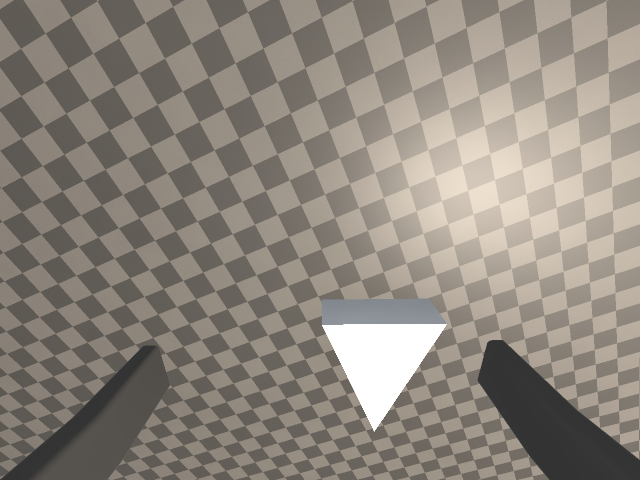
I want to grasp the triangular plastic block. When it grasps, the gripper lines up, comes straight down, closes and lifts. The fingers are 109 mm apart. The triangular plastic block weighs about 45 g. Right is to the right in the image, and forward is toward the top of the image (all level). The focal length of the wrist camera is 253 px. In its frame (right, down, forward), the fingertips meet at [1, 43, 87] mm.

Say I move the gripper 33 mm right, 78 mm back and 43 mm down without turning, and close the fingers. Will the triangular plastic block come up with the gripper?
Yes

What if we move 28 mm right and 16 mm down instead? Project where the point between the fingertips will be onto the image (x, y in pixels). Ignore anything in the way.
[391, 333]

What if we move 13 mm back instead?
[322, 392]

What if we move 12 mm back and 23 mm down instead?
[322, 342]

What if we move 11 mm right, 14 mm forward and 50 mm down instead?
[343, 264]
